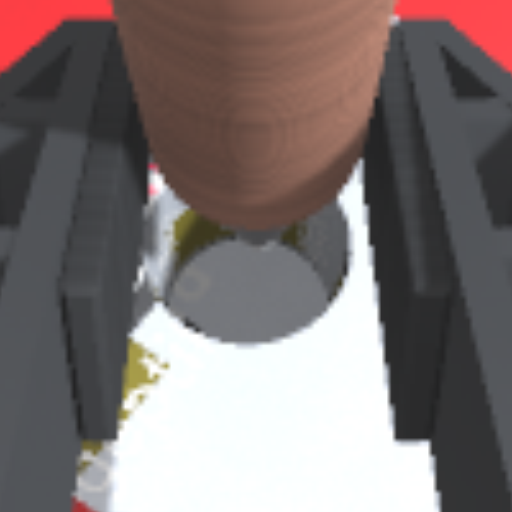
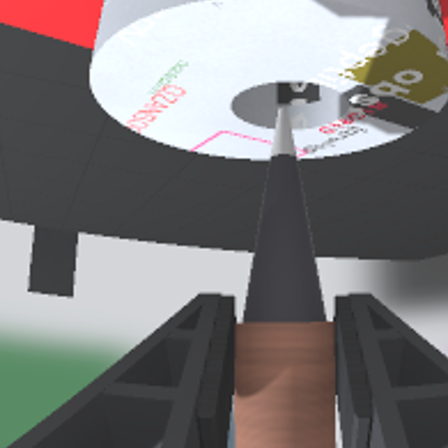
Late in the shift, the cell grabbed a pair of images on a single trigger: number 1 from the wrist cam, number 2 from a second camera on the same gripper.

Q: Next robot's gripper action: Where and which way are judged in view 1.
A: It's lined up and straight, so slide it straight in.
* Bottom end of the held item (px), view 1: [258, 244]
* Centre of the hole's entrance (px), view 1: [246, 245]
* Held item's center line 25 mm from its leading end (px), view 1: [257, 177]
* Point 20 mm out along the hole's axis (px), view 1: [245, 195]
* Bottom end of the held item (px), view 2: [283, 109]
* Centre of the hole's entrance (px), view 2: [290, 108]
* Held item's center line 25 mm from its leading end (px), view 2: [284, 245]
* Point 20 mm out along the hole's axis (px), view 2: [290, 215]
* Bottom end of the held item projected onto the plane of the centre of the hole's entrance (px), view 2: [283, 108]
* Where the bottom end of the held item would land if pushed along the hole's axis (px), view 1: [258, 245]
